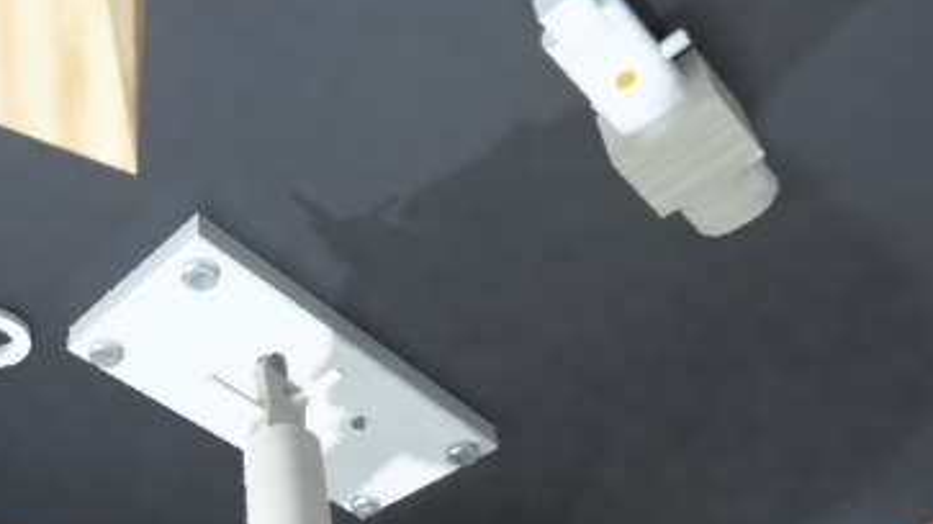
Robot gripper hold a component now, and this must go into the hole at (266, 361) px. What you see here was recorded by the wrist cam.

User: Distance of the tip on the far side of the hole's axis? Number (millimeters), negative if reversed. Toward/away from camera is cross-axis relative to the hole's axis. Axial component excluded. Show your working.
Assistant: Tip at [274, 360], hole at [266, 361]
Gap along the axis ≈ 29.7 mm
Pushed straight in, it lands at [268, 231]
Its miss has a component of 129.7 px nearer to the camera
Scale that way ≈ 3.96 px/mm
Offset = 129.7 / 3.96 = 32.8 mm
Answer: -32.8
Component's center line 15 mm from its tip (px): [281, 435]
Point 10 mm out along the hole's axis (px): [268, 400]
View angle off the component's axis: 46 deg
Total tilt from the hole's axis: 3 deg
